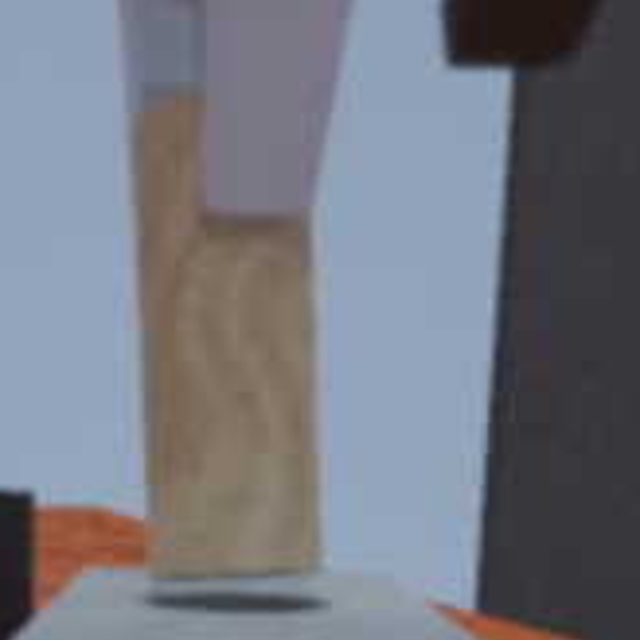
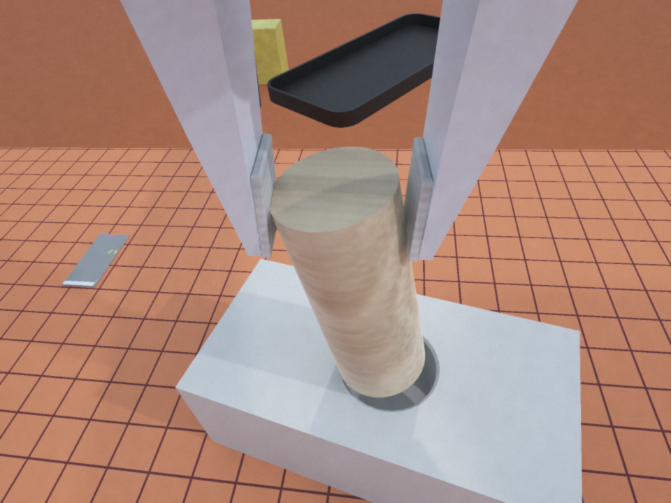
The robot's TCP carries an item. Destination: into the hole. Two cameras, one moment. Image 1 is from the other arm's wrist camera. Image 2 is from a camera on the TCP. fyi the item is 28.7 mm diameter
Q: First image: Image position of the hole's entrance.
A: (235, 601)
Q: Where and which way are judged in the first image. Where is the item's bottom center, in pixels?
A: (235, 576)
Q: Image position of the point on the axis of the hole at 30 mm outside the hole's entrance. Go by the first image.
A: (240, 413)
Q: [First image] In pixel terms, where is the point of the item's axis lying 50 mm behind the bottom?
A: (224, 263)
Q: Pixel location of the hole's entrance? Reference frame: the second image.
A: (389, 364)
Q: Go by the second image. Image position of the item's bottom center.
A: (380, 355)
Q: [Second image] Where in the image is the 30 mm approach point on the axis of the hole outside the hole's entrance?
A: (389, 309)
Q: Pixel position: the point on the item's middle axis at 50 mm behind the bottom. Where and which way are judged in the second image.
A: (350, 251)
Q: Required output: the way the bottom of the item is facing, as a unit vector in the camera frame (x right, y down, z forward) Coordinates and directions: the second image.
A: [0.22, 0.68, 0.70]
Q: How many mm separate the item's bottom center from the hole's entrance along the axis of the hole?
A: 4 mm
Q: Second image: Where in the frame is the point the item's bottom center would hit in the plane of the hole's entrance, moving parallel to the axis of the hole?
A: (380, 362)
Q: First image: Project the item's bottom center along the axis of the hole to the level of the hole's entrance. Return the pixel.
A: (235, 599)
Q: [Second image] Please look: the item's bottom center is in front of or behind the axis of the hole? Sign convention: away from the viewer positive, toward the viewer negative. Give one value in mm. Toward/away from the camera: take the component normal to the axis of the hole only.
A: 1
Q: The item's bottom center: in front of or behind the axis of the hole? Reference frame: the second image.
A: Behind
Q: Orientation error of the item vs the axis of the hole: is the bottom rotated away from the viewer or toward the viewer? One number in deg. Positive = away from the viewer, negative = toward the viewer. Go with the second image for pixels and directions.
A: 1
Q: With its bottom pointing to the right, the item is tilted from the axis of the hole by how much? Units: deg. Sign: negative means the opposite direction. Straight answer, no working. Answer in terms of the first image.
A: 4
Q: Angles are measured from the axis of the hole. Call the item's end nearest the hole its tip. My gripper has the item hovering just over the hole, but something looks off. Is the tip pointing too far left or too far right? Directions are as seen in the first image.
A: Too far right.
